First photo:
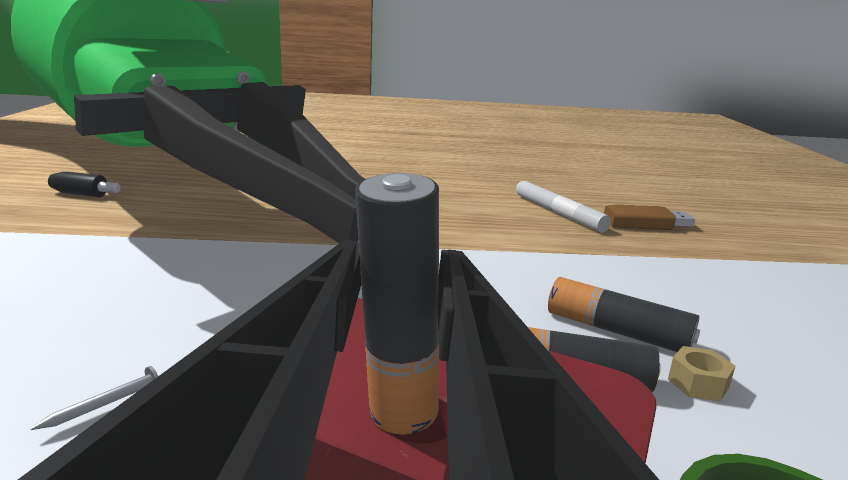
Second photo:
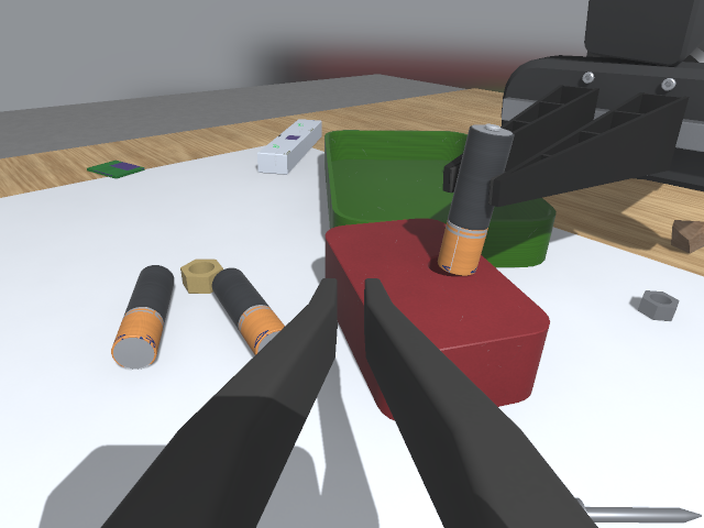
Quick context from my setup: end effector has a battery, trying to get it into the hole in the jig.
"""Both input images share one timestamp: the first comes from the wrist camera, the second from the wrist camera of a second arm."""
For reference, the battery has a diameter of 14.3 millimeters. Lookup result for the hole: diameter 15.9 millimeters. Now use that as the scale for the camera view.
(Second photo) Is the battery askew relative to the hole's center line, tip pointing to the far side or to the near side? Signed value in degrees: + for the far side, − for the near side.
-2
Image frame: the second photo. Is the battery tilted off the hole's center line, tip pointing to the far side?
no
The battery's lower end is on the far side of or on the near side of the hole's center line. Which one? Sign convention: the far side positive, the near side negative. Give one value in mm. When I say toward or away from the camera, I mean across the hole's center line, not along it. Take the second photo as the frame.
-2.1
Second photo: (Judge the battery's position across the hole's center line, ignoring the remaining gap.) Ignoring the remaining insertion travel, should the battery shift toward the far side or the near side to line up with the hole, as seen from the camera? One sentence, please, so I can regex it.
It should shift toward the far side.
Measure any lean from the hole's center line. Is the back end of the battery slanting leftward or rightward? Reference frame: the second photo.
It slants rightward.
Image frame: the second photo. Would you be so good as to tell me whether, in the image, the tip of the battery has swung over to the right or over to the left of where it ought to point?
It has swung 6° over to the left.
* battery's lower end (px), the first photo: [404, 410]
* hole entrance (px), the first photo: [420, 415]
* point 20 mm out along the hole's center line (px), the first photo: [425, 331]
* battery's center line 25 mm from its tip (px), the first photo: [401, 309]
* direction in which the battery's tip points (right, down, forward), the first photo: [0.01, 0.89, 0.45]
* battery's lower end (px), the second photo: [456, 266]
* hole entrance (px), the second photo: [449, 265]
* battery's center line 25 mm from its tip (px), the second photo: [473, 202]
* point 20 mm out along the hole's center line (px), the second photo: [456, 215]
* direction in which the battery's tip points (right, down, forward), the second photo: [-0.13, 0.88, 0.46]
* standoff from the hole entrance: 0.8 mm
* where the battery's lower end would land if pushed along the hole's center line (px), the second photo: [456, 268]
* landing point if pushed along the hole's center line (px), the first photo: [403, 413]
